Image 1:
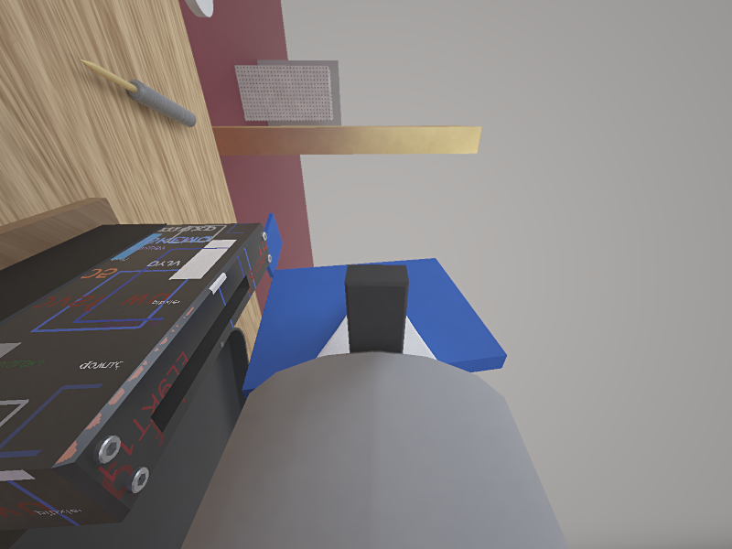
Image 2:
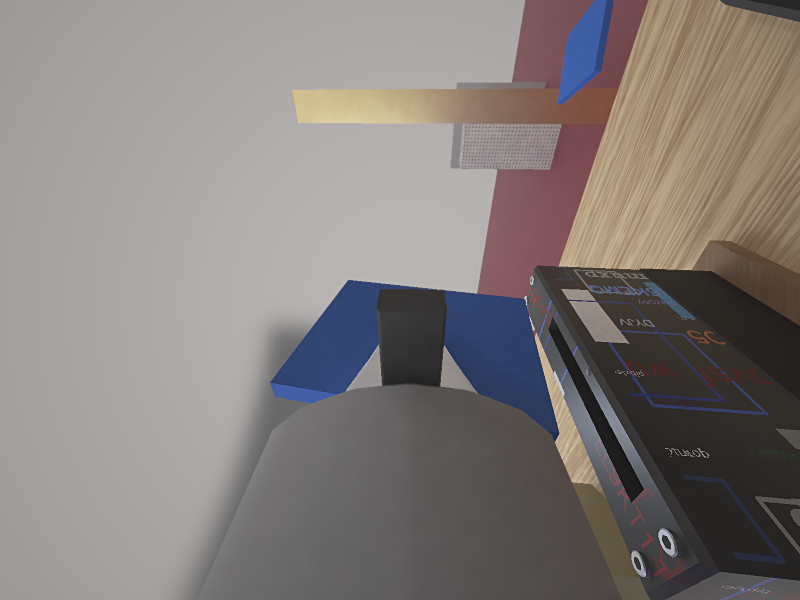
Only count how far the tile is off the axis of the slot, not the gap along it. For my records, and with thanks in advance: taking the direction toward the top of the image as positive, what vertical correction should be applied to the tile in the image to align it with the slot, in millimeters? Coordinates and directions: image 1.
-3.4 mm
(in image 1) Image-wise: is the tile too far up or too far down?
Too far up
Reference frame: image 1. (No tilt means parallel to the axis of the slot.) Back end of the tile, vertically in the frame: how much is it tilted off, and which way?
4°, up
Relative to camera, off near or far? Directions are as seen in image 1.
Far
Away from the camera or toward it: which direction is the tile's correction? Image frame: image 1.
Toward the camera.
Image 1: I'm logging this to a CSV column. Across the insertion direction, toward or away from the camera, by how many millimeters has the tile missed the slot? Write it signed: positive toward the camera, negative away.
-9.3
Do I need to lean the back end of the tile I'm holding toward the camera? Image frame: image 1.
Yes.
